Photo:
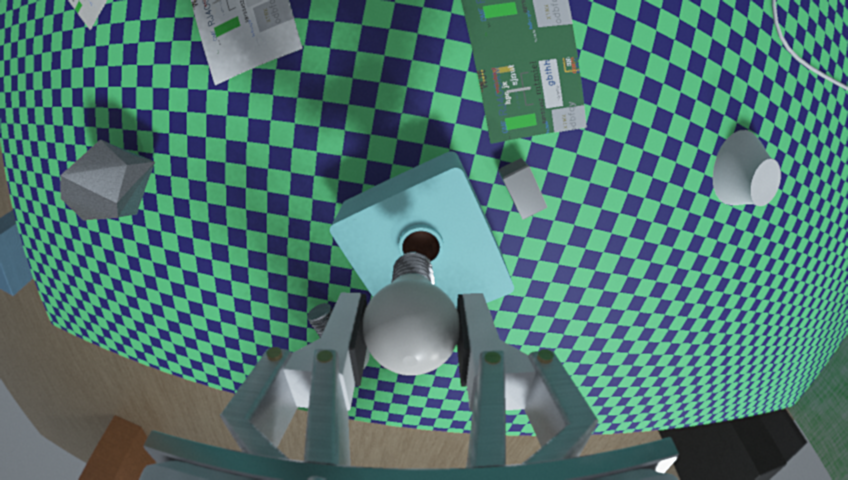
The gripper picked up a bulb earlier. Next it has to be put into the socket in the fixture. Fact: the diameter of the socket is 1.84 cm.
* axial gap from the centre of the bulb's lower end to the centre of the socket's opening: 25 mm

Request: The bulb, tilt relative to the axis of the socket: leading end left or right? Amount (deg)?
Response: left, 1°
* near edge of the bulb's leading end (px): (413, 252)
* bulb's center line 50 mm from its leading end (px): (410, 354)
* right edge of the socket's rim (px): (440, 248)
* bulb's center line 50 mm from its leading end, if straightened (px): (408, 355)
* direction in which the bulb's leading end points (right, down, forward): [-0.01, -0.46, 0.89]

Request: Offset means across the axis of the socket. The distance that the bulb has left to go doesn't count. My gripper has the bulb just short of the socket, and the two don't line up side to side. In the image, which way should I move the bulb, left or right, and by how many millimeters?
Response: Right, 3 mm
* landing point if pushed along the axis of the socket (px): (414, 241)
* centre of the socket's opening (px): (421, 247)

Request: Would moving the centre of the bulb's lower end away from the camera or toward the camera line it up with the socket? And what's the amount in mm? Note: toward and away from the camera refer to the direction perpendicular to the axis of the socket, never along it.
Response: away, 3 mm

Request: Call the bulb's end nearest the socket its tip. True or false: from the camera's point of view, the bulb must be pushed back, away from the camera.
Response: True
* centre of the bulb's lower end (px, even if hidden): (412, 269)

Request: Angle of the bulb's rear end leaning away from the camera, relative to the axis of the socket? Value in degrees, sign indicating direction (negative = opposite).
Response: 0
